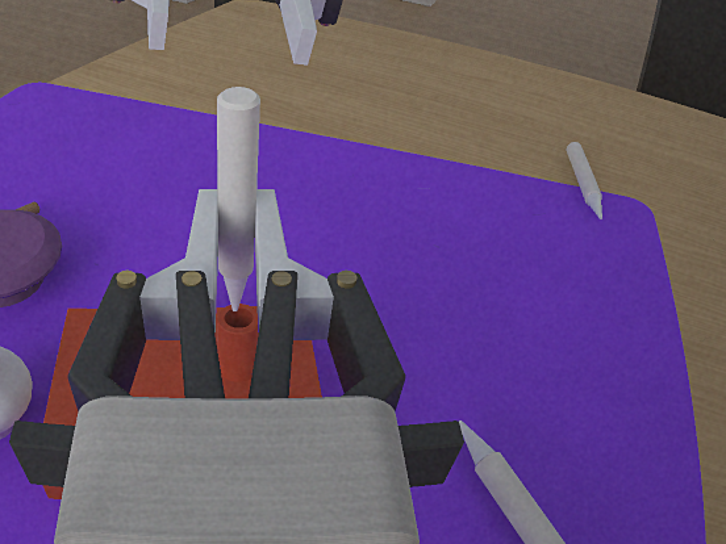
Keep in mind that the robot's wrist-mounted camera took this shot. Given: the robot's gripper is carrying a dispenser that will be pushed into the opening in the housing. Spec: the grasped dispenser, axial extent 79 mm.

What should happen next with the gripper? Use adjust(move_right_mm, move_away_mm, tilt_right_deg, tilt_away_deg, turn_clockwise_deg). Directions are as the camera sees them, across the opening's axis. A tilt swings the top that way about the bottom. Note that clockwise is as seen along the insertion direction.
adjust(1.2, -0.3, -1, 5, 0)
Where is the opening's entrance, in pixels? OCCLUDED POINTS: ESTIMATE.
(238, 317)
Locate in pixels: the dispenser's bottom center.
(235, 309)
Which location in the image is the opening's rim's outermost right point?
(253, 317)
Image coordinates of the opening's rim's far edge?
(238, 307)
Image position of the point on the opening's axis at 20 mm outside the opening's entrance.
(238, 271)
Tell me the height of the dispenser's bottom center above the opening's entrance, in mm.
3.5 mm
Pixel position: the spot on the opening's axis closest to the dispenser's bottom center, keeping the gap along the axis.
(238, 310)
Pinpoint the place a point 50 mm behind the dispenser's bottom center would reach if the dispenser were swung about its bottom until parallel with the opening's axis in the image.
(234, 178)
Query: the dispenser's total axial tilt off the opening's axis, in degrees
5°
